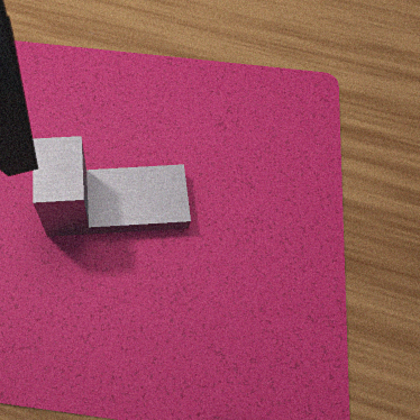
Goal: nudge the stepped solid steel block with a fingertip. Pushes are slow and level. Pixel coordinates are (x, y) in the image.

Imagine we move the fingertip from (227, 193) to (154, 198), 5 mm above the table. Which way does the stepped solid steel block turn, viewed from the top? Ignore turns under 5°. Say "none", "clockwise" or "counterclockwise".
none
